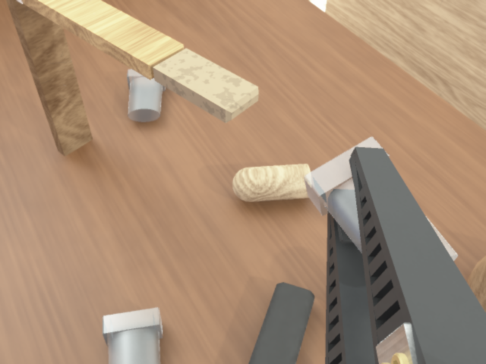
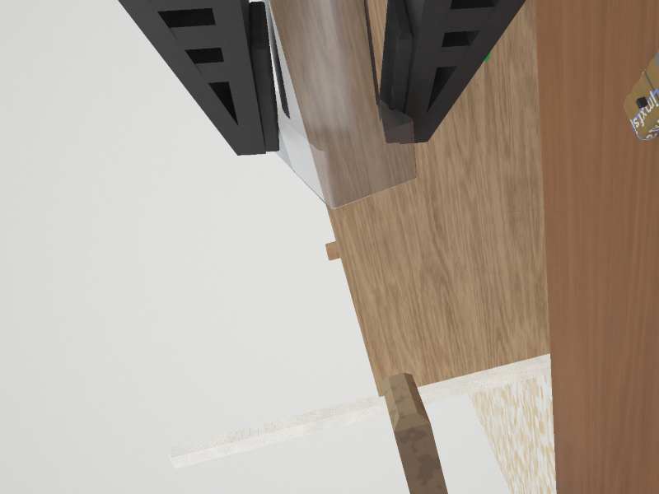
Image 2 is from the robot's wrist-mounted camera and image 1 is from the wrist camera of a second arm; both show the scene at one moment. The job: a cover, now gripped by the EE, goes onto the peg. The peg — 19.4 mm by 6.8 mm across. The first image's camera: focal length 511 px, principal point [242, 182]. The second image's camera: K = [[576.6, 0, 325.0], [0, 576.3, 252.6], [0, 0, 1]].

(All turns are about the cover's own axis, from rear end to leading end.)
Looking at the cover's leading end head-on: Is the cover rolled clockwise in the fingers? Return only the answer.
Yes
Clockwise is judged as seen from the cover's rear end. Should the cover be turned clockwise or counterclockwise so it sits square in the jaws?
Clockwise
